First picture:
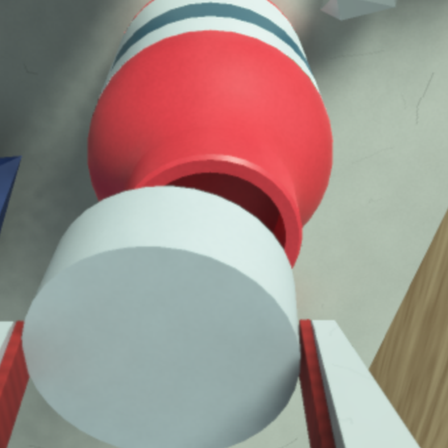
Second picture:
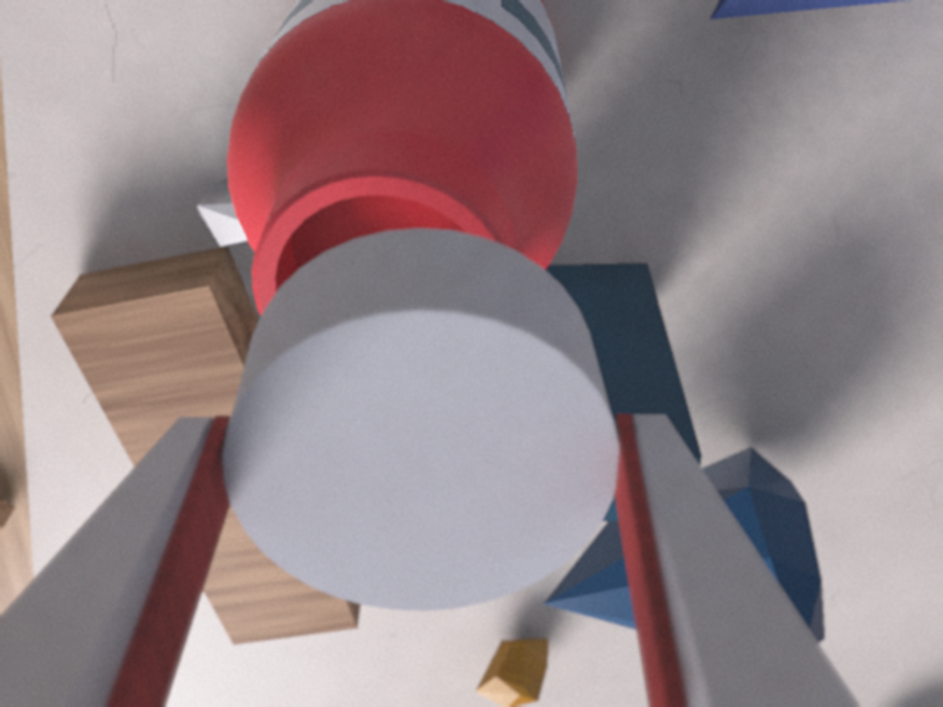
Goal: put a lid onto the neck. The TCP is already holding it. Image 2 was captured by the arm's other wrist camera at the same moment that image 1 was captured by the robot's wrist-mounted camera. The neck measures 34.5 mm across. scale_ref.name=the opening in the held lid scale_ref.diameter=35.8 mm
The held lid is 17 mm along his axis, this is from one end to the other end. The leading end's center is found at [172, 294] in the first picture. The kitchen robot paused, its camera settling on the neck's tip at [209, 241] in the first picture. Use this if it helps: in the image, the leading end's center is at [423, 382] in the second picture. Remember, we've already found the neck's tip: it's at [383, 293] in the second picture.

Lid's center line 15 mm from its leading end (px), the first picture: [161, 356]
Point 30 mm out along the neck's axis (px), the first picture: [209, 346]
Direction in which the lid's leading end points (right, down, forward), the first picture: [0.07, -0.57, 0.81]
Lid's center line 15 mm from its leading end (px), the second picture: [423, 467]
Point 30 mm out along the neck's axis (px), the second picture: [357, 441]
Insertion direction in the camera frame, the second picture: [0.01, -0.57, 0.82]
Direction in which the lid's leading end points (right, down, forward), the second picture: [-0.04, -0.56, 0.83]
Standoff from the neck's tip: 18.1 mm
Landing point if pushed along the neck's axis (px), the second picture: [430, 300]
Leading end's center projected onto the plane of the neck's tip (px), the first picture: [176, 236]

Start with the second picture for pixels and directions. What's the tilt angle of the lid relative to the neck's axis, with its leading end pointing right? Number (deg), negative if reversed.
-3.3

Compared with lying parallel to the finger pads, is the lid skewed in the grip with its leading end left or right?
Left

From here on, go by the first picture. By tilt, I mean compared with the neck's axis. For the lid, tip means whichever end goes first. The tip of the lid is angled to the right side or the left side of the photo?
It is angled to the right side.
